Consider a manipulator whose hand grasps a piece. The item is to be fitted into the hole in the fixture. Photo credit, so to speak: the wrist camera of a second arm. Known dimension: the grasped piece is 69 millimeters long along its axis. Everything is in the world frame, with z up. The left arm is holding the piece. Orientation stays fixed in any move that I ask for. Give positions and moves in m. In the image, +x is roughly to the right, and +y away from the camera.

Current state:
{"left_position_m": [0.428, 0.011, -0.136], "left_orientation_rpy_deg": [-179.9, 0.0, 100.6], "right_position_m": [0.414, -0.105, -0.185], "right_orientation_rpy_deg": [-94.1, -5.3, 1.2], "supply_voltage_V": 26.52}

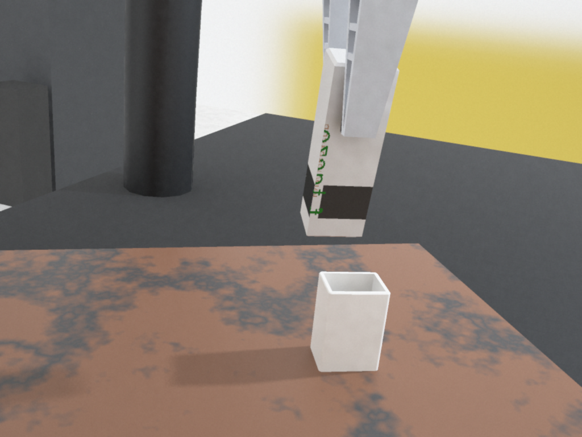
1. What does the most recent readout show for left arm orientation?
[-179.9, 0.0, 100.6]
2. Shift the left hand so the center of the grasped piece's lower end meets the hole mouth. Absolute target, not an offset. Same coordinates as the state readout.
[0.441, 0.014, -0.160]
